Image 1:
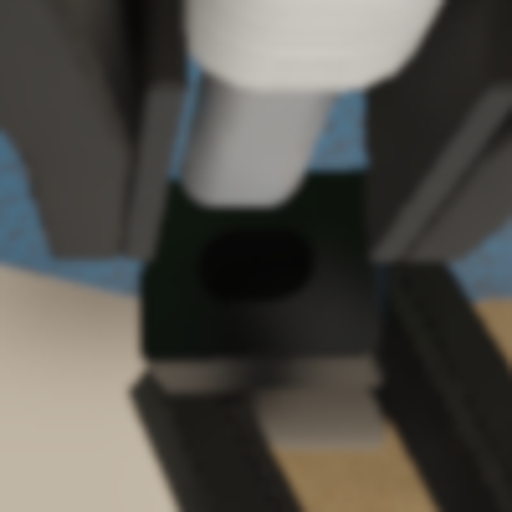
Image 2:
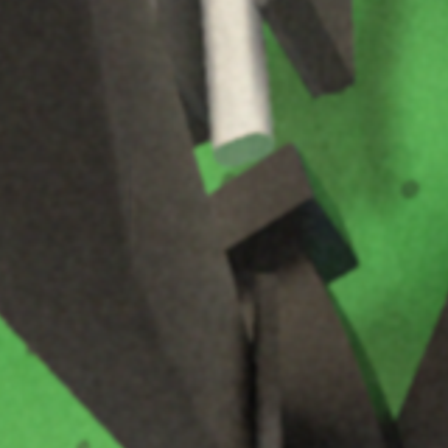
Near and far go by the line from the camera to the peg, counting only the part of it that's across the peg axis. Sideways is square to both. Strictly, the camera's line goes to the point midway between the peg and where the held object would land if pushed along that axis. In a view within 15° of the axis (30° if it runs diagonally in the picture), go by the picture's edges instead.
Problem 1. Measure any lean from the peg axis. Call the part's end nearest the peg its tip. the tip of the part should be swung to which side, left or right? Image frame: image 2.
right

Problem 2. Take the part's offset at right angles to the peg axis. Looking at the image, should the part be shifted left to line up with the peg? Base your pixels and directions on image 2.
Yes

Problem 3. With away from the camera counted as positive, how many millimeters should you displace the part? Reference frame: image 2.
5.4 mm

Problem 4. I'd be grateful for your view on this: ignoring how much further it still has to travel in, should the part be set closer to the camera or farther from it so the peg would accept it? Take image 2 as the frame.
farther

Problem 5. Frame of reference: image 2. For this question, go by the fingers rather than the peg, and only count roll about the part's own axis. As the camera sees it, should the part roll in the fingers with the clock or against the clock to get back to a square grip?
with the clock

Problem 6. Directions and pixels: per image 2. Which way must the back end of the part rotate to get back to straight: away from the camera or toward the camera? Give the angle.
Away from the camera, 10°
